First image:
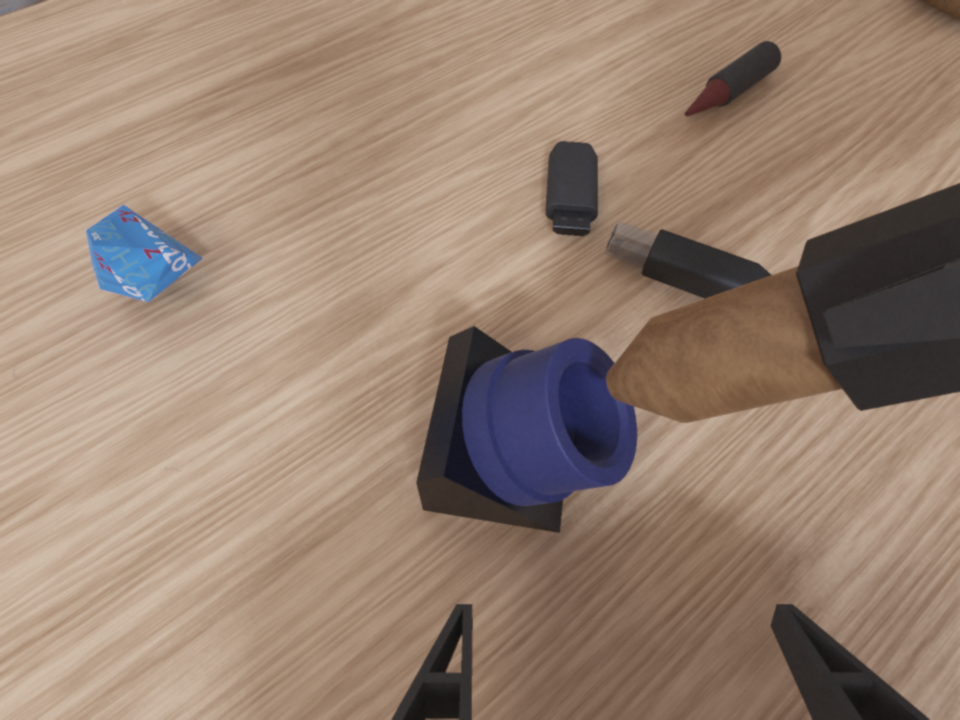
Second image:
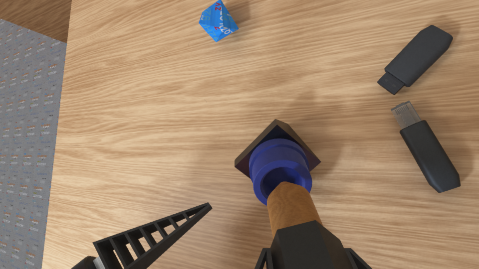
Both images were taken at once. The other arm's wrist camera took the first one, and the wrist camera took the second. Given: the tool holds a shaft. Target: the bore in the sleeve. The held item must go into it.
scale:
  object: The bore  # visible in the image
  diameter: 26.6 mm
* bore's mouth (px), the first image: (595, 409)
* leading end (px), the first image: (615, 385)
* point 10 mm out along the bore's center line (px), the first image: (628, 400)
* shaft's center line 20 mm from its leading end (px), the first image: (690, 363)
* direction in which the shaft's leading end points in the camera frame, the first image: [-0.71, 0.27, 0.65]
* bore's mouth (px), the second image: (282, 185)
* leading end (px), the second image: (284, 186)
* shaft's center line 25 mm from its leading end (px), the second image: (292, 213)
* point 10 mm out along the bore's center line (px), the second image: (284, 194)
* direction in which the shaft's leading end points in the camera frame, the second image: [-0.03, -0.42, 0.91]
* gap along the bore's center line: 8.2 mm
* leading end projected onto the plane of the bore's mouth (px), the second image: (282, 179)
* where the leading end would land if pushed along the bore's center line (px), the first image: (588, 392)
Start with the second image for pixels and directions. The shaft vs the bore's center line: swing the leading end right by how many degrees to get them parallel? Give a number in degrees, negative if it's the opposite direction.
2
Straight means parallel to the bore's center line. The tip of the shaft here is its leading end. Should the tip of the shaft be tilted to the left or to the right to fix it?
The tip should be tilted to the right.
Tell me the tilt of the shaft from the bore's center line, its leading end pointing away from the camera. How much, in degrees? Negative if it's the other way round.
-1
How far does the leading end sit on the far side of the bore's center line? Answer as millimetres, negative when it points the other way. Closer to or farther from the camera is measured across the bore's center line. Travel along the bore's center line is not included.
-4.7
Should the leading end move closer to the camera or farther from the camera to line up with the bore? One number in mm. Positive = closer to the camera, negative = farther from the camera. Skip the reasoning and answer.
-4.7
